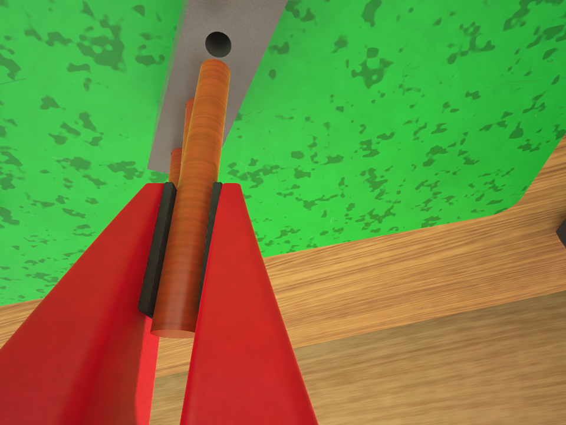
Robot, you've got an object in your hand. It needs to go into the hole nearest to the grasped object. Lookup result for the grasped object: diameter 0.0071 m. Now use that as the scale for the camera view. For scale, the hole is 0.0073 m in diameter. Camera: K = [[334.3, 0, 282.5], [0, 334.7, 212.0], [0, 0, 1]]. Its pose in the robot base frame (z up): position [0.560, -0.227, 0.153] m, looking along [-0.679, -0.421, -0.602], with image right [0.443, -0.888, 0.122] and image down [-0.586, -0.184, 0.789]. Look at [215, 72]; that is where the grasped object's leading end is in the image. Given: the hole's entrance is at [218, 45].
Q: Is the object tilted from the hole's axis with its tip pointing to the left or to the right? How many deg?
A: 6 degrees right

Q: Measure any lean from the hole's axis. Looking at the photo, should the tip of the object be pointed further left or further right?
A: It should be pointed further left.

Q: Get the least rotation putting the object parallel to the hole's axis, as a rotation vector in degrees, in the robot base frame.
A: [3, 10, 0]

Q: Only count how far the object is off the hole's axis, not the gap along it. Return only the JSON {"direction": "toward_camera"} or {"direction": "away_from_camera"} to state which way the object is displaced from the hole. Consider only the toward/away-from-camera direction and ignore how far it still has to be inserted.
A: {"direction": "toward_camera"}

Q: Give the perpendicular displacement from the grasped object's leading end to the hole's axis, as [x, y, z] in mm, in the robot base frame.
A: [-2.9, -1.8, 0.0]

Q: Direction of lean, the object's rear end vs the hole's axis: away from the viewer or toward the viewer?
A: away

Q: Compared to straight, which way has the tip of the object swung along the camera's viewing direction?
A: Toward the camera

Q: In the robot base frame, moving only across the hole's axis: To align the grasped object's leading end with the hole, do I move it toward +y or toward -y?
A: -y
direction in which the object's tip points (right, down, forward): [0.00, -0.87, 0.50]
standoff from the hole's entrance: 20.3 mm
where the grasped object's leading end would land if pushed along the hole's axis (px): [215, 32]
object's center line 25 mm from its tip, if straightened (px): [215, 141]
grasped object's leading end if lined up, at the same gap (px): [218, 85]
